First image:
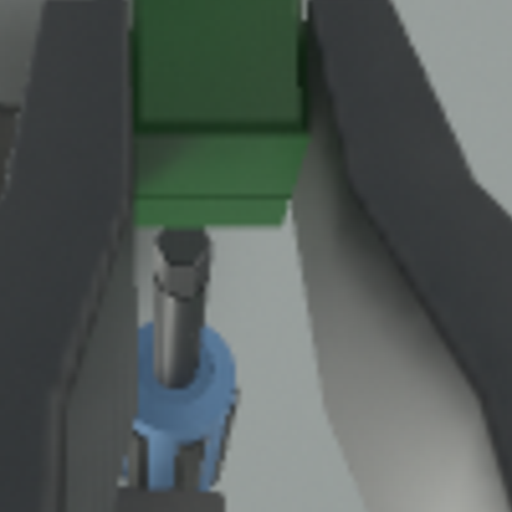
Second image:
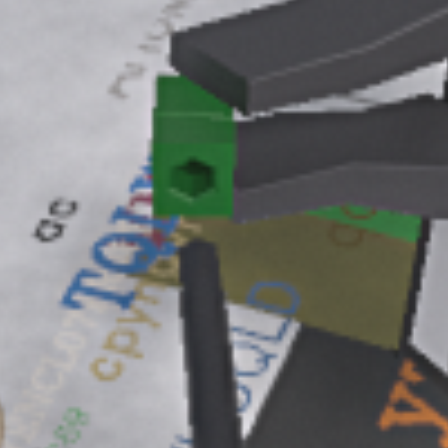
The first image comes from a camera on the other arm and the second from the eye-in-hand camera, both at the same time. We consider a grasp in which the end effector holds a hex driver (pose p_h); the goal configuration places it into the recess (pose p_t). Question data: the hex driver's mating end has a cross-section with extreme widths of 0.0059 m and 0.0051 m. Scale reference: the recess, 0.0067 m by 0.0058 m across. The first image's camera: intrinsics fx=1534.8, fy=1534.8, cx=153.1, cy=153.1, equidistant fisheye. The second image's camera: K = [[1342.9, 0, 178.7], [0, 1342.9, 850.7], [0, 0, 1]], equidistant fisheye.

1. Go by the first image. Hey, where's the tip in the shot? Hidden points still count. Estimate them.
[184, 241]
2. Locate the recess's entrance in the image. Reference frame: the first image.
[206, 162]
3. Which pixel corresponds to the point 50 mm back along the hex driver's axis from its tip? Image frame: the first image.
[175, 369]
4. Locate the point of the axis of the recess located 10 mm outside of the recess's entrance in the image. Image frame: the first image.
[202, 197]
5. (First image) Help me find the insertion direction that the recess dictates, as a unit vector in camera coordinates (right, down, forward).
[0.01, -0.33, -0.95]
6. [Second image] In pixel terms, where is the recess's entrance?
[192, 180]
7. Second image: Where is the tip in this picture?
[197, 254]
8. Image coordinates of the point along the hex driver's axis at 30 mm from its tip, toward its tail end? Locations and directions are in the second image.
[212, 397]
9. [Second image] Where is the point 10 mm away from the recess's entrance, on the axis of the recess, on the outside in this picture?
[191, 216]
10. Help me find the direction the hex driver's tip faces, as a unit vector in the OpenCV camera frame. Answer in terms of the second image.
[-0.05, -0.86, 0.51]
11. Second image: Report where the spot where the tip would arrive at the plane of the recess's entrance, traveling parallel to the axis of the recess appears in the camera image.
[198, 172]
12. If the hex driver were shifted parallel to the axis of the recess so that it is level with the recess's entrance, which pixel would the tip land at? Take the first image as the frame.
[190, 172]
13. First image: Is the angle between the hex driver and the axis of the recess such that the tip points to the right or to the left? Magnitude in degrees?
left, 1 degree
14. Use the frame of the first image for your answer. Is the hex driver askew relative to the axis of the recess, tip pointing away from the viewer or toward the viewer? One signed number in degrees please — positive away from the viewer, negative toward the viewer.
4
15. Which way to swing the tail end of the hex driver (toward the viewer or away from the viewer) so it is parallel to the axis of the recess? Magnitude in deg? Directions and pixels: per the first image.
away, 4 degrees
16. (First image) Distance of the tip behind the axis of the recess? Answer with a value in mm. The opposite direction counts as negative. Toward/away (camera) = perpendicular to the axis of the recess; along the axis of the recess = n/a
-1.0
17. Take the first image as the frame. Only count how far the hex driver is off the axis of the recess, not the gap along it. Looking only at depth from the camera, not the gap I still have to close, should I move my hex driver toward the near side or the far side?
Toward the far side.
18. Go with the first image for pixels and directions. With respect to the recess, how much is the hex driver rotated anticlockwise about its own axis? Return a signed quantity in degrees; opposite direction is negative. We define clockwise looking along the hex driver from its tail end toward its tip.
5
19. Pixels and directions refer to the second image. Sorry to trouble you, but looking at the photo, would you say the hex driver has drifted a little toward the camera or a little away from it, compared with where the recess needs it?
toward
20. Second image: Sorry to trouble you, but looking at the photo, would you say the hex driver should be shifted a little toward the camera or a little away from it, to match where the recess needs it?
away
